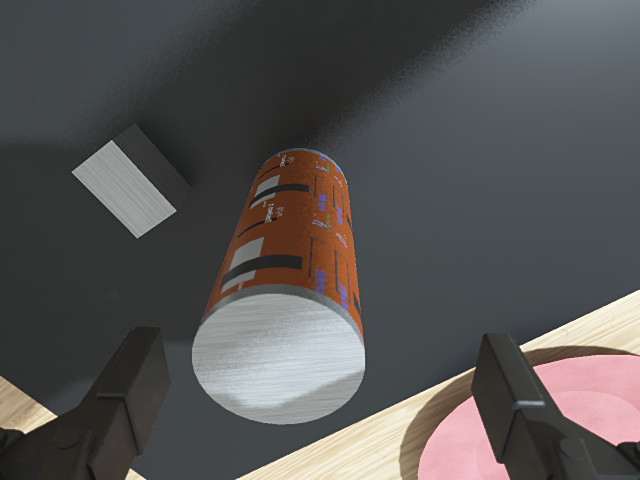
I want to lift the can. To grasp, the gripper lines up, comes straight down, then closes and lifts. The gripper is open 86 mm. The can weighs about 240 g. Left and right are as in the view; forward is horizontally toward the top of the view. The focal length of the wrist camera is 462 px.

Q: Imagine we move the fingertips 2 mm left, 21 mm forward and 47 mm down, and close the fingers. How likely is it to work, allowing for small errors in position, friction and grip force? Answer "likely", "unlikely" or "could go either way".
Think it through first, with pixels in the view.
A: Open fingertips: [192, 215] and [441, 220]
Their height above the table: 96 mm
Way in: clear.
The fingers overlap it by 38 mm from their tips.
They meet a corner or a slope.
That's too steep for friction to hold.
Answer: unlikely

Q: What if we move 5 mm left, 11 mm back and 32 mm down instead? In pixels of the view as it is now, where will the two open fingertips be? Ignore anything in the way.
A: [183, 314] and [429, 319]

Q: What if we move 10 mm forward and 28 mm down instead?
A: [187, 272] and [456, 277]

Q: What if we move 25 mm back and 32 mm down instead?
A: [203, 346] and [440, 351]

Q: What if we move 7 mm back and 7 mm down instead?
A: [177, 357] and [465, 363]
